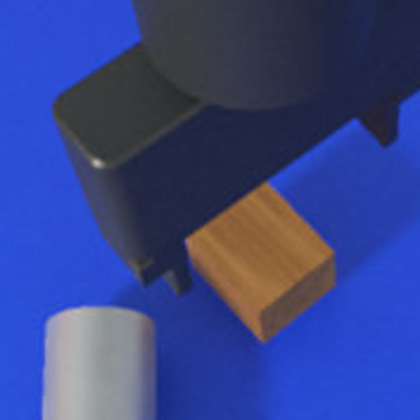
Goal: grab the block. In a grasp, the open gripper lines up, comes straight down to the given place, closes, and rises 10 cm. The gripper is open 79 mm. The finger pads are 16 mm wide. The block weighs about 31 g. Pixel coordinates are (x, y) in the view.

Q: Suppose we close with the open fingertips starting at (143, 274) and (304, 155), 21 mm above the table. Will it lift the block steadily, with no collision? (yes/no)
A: yes
